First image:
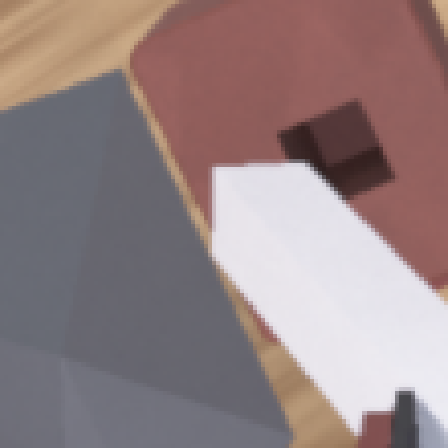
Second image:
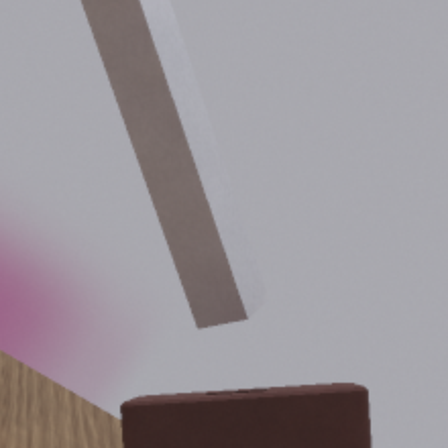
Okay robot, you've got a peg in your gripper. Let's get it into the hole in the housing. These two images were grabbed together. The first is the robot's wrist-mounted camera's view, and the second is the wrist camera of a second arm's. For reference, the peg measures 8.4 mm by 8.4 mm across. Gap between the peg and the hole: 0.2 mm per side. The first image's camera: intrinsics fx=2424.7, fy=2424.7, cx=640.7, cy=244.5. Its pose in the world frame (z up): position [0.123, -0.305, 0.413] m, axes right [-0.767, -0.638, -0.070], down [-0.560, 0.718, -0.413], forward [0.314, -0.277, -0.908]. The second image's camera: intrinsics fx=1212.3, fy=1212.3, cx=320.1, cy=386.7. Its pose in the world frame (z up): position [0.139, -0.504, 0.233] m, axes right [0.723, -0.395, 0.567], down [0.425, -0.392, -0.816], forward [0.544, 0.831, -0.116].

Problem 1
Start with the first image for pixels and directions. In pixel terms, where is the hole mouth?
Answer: (336, 156)

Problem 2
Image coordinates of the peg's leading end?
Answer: (257, 208)

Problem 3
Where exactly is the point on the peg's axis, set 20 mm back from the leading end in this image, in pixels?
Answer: (324, 282)

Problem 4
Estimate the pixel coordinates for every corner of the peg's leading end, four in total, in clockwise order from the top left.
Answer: (214, 167), (303, 162), (300, 248), (212, 254)

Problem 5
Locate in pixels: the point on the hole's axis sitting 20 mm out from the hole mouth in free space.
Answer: (324, 200)

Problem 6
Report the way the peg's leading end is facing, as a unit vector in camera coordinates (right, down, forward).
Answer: [-0.42, -0.33, 0.85]

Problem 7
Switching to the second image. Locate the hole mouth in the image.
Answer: (236, 392)

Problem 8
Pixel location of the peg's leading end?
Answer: (233, 314)

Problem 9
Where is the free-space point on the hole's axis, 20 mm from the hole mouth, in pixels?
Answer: (227, 251)

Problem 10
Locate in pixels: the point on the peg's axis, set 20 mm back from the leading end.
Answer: (189, 184)

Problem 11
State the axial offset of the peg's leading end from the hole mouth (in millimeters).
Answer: 11.3

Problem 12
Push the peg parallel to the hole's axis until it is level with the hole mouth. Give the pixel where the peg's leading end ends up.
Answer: (238, 390)

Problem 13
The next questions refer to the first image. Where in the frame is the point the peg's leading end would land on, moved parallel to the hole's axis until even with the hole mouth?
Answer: (267, 183)

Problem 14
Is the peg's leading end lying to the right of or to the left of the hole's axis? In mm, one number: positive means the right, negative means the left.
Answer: -6.7

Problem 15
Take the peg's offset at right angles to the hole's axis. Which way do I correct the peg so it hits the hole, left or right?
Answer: right

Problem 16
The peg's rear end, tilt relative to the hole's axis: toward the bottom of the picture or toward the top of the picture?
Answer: Down

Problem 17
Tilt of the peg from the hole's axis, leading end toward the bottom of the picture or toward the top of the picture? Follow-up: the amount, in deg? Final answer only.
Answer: 7.0 deg up

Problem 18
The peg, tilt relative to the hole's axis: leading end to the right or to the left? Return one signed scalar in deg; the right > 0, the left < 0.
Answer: -20.7

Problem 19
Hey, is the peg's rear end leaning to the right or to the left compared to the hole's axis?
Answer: Right

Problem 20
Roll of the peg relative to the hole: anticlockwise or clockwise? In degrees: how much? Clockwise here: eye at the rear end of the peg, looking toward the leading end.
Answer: 26.3 deg clockwise

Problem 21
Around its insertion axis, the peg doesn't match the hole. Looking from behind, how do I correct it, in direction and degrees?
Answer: Counter-clockwise by 26.3°

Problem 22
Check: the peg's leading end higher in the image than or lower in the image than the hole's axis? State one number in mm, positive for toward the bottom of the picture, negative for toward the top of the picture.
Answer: +2.6

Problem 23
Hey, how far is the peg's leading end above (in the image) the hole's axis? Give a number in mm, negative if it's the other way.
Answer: -2.6
